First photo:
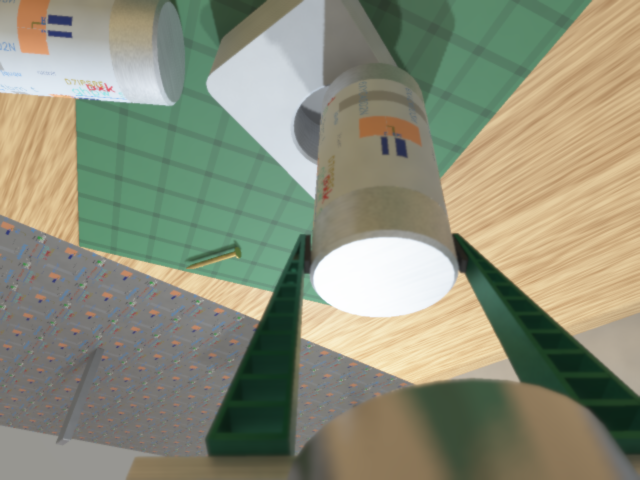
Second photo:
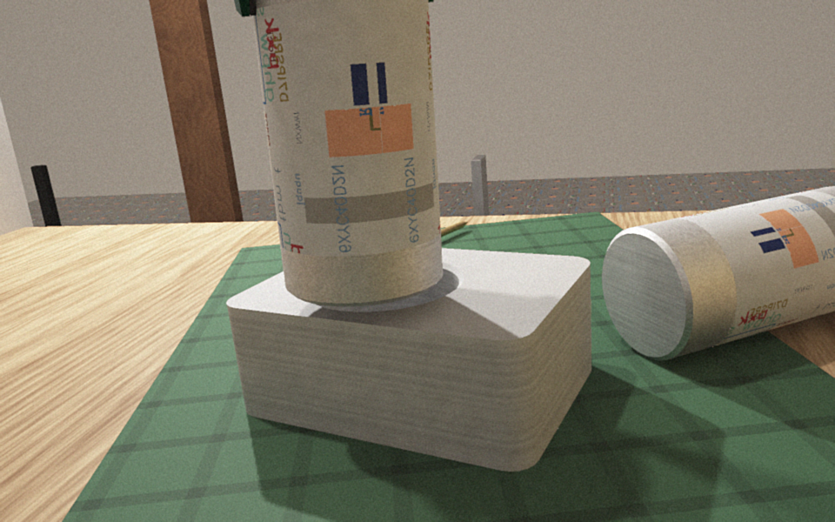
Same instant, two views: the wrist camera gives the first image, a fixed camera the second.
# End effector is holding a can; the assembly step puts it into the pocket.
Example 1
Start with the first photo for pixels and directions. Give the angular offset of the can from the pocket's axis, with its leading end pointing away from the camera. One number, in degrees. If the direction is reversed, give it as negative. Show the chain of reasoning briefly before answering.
Leading end at (371, 109)
50 mm back along its center line: (375, 163)
If it were straight, that would be at (378, 163)
The difference has a component of 0.4 px further from the camera
At about 1.49 px/mm, that's 0.4 / 1.49 = 0.3 mm
Its tail end leans asin(0.3 / 50) = 0° that way
Final answer: 0

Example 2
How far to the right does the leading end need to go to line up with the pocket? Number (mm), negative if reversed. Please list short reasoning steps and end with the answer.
Leading end at (371, 109), pocket at (341, 130)
Gap along the axis ≈ 10.0 mm
Pushed straight in, it lands at (370, 100)
Its miss has a component of 31.1 px to the right
Scale that way ≈ 1.58 px/mm
Offset = 31.1 / 1.58 = 19.7 mm
Final answer: -19.7

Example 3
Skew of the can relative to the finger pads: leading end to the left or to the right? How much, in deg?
Right, 3°

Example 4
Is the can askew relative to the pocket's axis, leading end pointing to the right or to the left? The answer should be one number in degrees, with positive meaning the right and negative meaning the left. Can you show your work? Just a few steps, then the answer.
Leading end at (371, 109)
50 mm back along its center line: (375, 163)
If it were straight, that would be at (378, 163)
The difference has a component of 3.2 px to the left
At about 1.92 px/mm, that's 3.2 / 1.92 = 1.7 mm
Its tail end leans asin(1.7 / 50) = 2° that way, so its leading end points to the right
Final answer: 2

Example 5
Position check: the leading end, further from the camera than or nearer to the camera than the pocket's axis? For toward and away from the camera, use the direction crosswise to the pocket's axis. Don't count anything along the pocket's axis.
Nearer

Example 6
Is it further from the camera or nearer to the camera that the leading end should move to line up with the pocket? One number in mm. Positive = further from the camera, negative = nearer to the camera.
19.3
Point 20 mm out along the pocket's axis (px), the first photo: (342, 149)
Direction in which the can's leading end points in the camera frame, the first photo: [0.04, -0.77, 0.64]
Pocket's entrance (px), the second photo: (384, 282)
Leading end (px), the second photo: (365, 281)
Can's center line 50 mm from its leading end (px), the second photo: (353, 151)
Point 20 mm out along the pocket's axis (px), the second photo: (379, 237)
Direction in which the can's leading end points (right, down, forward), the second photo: [0.06, 0.96, 0.27]
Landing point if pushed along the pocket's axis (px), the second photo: (367, 305)
